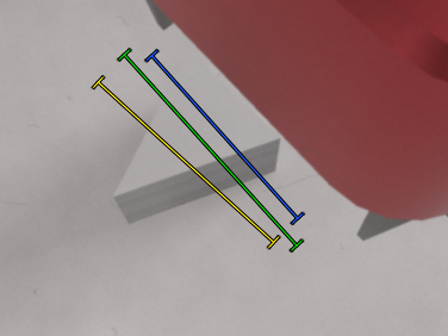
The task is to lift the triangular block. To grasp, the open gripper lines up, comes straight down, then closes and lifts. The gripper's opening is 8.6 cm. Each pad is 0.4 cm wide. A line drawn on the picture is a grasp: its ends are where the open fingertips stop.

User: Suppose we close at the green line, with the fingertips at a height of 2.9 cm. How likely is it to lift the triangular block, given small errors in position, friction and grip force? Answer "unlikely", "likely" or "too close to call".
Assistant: likely
